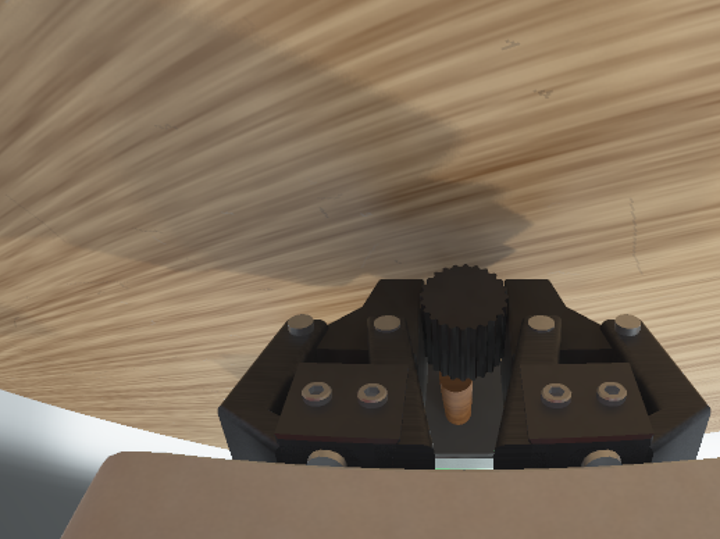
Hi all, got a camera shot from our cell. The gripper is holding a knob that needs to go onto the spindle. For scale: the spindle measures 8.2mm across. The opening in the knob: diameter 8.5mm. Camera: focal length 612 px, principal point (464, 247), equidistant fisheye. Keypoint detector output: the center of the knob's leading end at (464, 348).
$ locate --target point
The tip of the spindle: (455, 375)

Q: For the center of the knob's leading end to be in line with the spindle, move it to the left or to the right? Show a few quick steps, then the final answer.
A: Leading end at (464, 348), spindle at (455, 375)
Gap along the axis ≈ 25.1 mm
Pushed straight on, it lands at (464, 377)
Its miss has a component of 8.4 px to the right
Scale that way ≈ 4.15 px/mm
Offset = 8.4 / 4.15 = 2.0 mm
=> left
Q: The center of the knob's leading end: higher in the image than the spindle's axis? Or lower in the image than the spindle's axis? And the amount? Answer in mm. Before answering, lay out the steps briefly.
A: Leading end at (464, 348), spindle at (455, 375)
Gap along the axis ≈ 25.1 mm
Pushed straight on, it lands at (464, 377)
Its miss has a component of 1.5 px toward the bottom of the picture
Scale that way ≈ 4.0 px/mm
Offset = 1.5 / 4.0 = 0.4 mm
=> lower, 0.4 mm
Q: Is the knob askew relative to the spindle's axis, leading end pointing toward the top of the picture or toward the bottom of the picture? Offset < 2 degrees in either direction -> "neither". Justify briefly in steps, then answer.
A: Leading end at (464, 348)
10 mm back along its center line: (464, 316)
If it were straight, that would be at (464, 333)
The difference has a component of 18.1 px toward the top of the picture
At about 5.02 px/mm, that's 18.1 / 5.02 = 3.6 mm
Its back end leans asin(3.6 / 10) = 21° that way, so its leading end points toward the bottom of the picture
=> down
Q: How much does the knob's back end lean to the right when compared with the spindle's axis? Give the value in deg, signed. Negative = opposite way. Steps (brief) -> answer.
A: Leading end at (464, 348)
10 mm back along its center line: (464, 316)
If it were straight, that would be at (464, 333)
The difference has a component of 0.1 px to the right
At about 5.31 px/mm, that's 0.1 / 5.31 = 0.0 mm
Its back end leans asin(0.0 / 10) = 0° that way
=> 0
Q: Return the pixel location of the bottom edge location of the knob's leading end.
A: (464, 378)
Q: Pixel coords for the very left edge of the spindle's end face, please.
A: (438, 375)
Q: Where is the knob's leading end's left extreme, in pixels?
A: (427, 348)
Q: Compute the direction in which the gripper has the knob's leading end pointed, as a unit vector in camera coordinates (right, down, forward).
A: [0.00, 0.73, 0.68]
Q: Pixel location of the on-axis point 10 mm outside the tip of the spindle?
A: (455, 365)
